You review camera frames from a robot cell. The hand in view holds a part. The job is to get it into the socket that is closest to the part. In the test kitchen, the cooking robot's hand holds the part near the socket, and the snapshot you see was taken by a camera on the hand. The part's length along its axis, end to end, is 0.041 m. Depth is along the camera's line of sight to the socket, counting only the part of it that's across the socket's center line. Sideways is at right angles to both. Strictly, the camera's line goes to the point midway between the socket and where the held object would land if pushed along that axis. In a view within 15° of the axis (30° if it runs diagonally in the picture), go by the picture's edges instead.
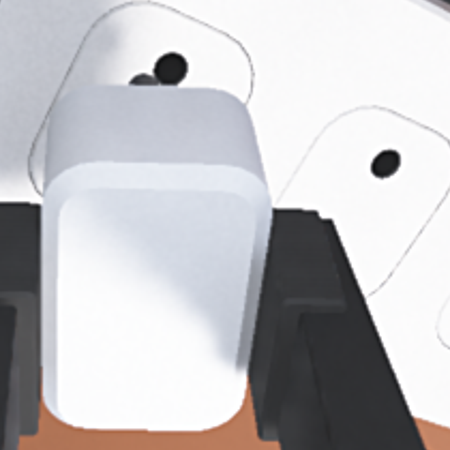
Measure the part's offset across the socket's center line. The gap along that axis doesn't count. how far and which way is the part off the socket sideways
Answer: 1.6 mm left
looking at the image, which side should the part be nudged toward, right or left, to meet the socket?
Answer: right
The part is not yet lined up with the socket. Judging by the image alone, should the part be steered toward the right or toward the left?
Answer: Toward the right
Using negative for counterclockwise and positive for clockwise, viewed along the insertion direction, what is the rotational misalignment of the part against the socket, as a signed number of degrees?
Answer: -25.9°
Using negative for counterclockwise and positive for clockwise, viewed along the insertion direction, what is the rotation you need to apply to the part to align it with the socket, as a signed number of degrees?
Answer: +25.9°
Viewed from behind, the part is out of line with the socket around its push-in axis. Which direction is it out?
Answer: Counterclockwise
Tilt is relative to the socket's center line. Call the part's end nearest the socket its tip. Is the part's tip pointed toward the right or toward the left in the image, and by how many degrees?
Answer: Toward the right, 12.4°
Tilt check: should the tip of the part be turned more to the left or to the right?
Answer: left
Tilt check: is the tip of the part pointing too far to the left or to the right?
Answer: right
